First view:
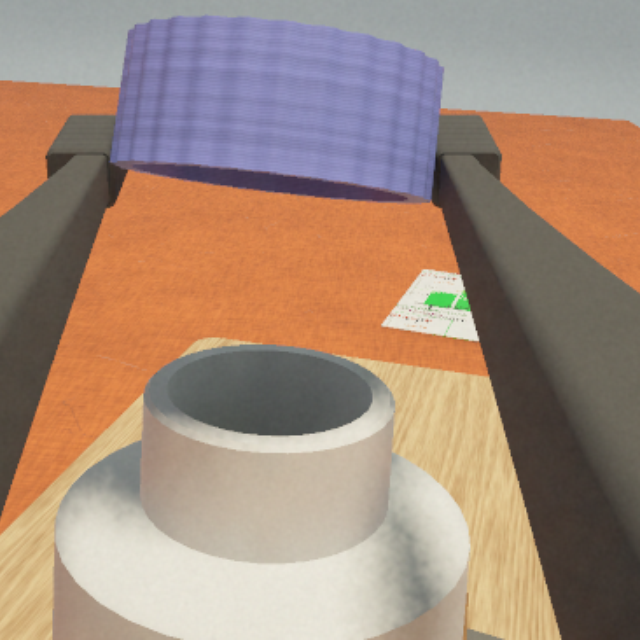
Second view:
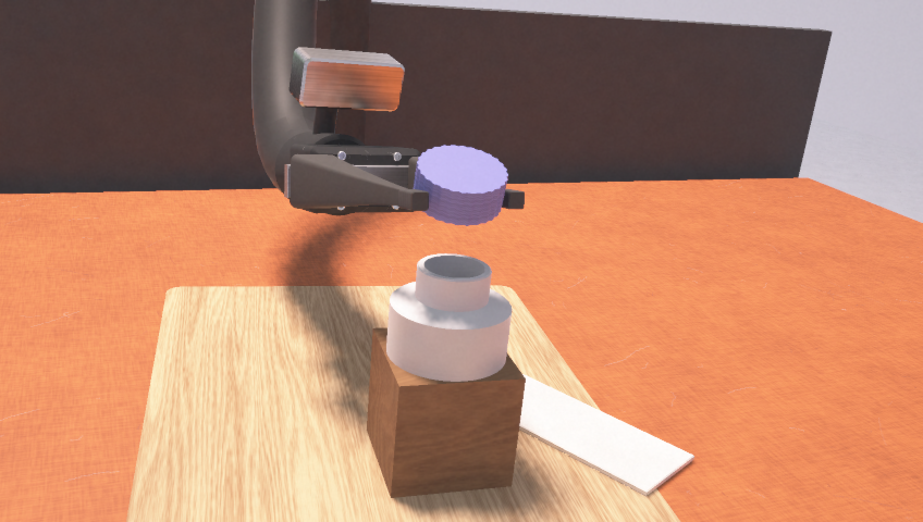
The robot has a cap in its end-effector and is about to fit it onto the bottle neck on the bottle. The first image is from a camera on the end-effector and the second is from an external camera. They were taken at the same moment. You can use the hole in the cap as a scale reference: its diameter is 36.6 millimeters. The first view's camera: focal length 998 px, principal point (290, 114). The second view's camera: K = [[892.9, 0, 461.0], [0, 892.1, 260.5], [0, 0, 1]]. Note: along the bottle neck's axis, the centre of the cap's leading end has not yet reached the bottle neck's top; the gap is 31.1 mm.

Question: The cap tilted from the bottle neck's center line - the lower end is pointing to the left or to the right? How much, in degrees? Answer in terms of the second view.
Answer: Left, 4°
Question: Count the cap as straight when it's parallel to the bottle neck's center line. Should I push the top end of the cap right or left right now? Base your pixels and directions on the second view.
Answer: Left
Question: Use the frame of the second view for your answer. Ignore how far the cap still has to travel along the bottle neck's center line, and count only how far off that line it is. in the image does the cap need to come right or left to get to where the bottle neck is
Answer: right
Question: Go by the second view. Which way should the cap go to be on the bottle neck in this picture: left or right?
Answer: right
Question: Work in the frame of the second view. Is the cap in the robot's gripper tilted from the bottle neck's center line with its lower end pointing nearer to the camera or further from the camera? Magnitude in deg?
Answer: Further, 16°
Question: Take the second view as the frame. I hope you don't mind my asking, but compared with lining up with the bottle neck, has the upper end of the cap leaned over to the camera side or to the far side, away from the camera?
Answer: Camera side
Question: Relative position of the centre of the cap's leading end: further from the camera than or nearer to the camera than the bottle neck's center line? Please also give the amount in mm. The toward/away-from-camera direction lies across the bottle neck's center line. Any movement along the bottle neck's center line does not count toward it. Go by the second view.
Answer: Further, 6 mm
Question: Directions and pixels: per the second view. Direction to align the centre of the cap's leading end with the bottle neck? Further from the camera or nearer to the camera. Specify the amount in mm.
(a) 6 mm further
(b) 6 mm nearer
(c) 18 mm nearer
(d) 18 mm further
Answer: b
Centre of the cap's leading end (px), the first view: (270, 183)
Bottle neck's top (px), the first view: (270, 388)
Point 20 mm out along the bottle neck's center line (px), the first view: (277, 252)
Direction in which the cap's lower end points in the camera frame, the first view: [-0.12, 0.98, -0.13]
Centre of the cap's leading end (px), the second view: (457, 200)
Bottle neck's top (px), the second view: (454, 266)
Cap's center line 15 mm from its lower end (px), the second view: (462, 172)
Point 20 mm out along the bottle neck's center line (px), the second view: (458, 226)
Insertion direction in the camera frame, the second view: [-0.09, 0.93, 0.35]
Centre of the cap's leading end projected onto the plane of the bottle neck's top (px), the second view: (451, 261)
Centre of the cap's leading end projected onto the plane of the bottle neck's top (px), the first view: (259, 406)
